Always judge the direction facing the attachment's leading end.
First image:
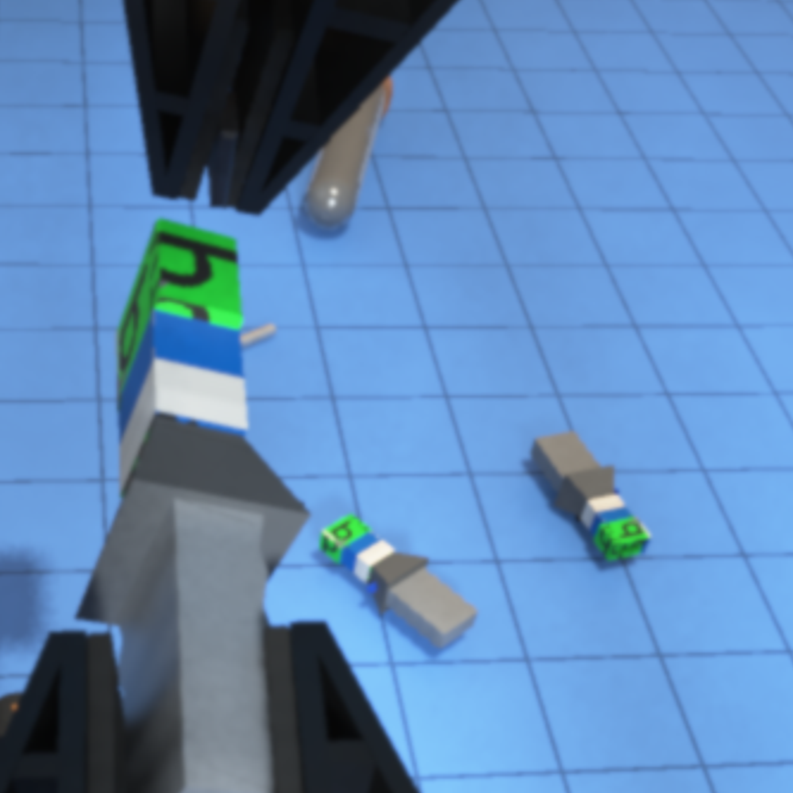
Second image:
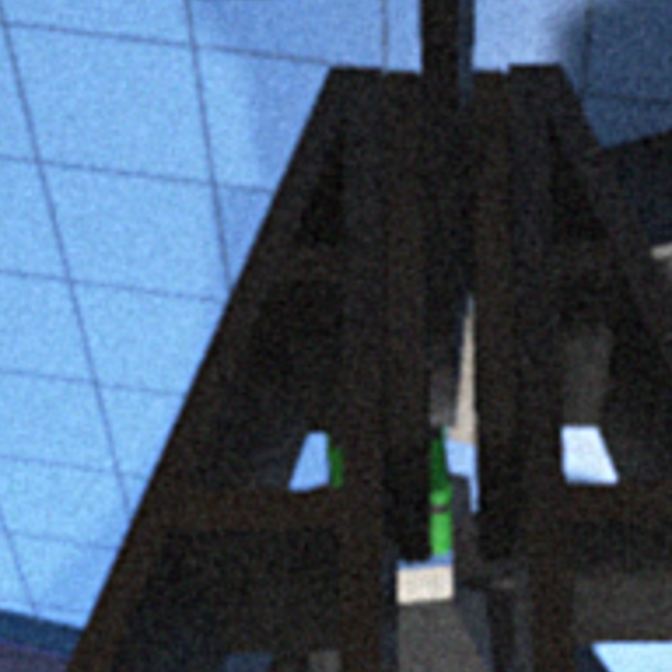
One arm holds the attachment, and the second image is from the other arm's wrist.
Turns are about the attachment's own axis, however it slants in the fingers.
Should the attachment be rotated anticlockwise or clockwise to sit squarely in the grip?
clockwise
